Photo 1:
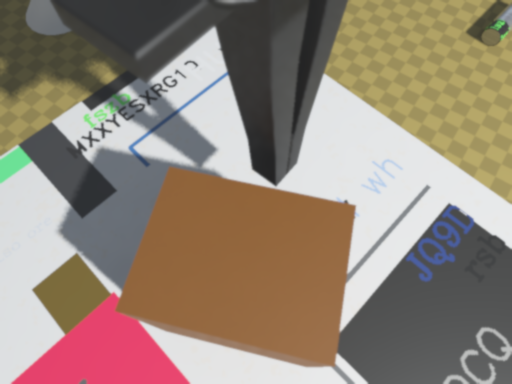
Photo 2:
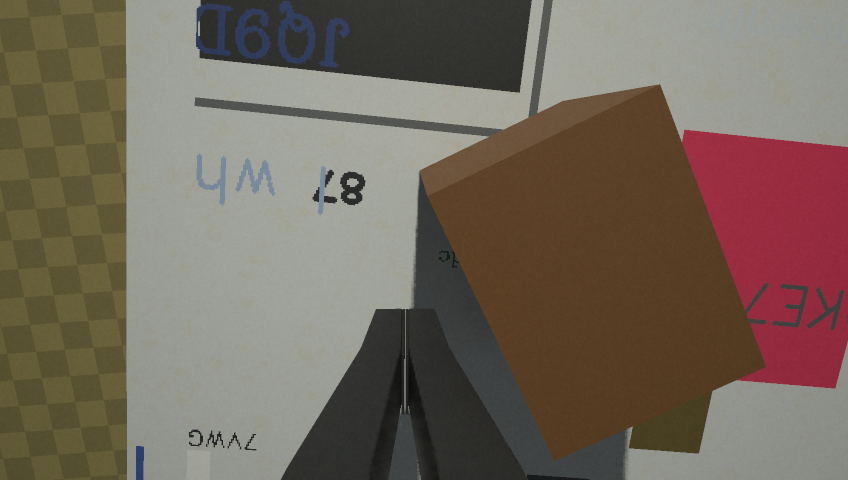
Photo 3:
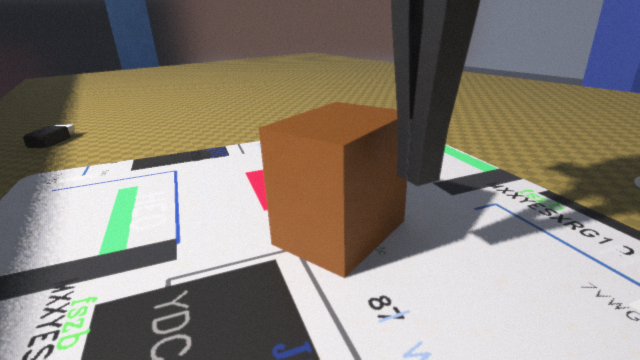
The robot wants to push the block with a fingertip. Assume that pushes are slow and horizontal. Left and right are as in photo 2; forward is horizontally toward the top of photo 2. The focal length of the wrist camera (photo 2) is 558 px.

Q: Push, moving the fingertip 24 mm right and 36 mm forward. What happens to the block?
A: It slides, and turns clockwise by about 30° (seen from above).

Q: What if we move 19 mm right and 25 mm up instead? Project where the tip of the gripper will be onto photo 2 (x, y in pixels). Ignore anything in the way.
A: (481, 369)

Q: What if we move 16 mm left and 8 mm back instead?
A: (350, 360)

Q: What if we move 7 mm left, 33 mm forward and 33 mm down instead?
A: (382, 204)
